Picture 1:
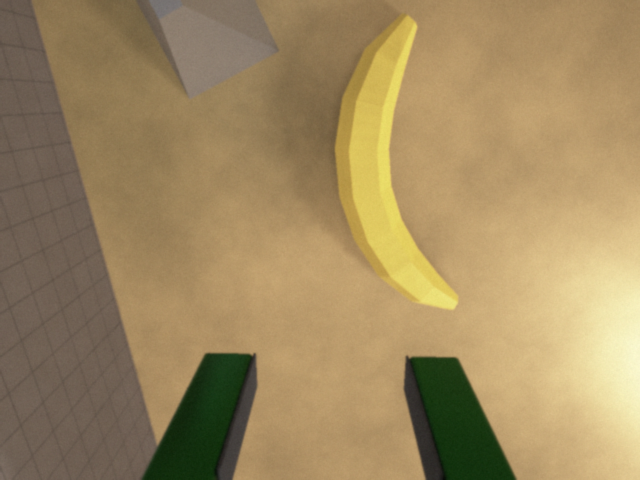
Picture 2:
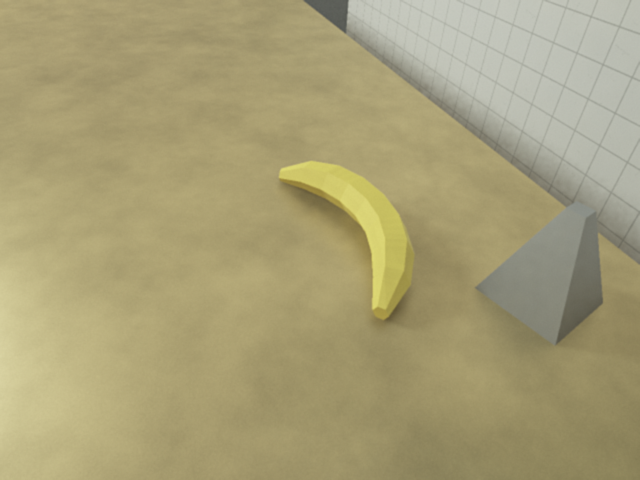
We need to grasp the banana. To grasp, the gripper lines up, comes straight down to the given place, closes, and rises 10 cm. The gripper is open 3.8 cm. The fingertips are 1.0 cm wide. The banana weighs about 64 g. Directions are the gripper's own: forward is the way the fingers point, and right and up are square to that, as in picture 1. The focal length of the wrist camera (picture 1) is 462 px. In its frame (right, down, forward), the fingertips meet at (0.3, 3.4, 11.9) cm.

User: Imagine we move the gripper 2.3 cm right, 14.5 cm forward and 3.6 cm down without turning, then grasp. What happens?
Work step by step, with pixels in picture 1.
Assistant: Open fingertips: (338, 285) and (404, 286)
Their height above the table: 0.8 cm
Way in: a finger hits the banana at (408, 287).
Answer: A finger hits the banana on the way in.

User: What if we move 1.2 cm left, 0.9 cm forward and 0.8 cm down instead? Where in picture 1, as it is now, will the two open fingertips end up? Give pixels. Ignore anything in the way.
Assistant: (220, 375) and (355, 378)

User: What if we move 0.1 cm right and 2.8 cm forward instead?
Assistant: (273, 319) and (393, 321)
